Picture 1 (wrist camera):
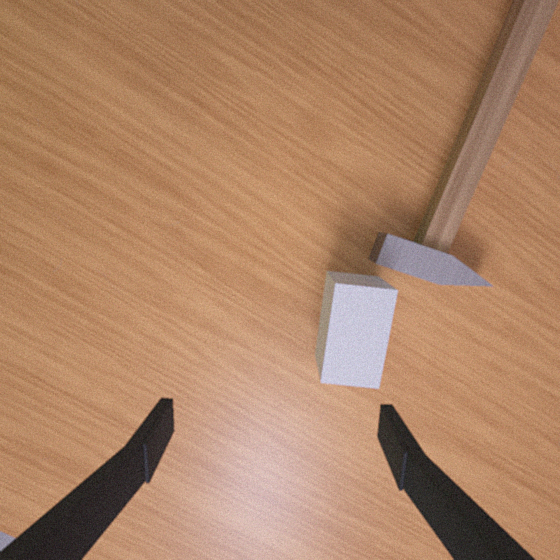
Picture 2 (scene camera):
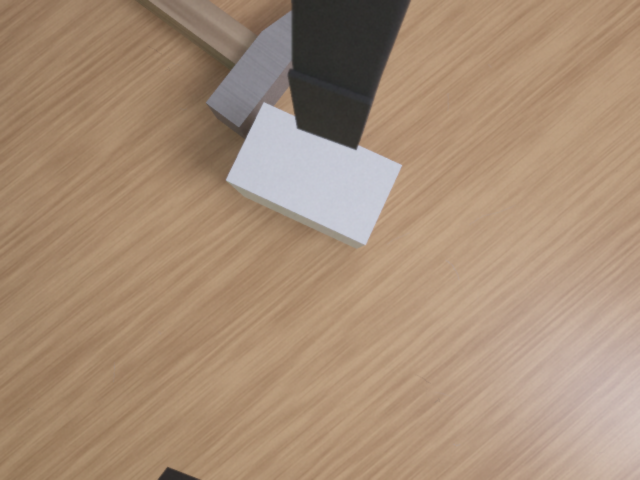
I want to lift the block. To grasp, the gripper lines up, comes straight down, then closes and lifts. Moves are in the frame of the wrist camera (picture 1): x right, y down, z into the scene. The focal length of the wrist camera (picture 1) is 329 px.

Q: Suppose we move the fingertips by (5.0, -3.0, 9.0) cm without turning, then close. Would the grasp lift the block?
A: Yes

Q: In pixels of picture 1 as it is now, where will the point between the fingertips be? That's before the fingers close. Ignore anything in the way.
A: (350, 318)

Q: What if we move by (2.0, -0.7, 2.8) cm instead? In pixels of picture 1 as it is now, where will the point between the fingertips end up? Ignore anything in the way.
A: (316, 378)

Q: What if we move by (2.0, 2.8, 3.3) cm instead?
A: (317, 445)
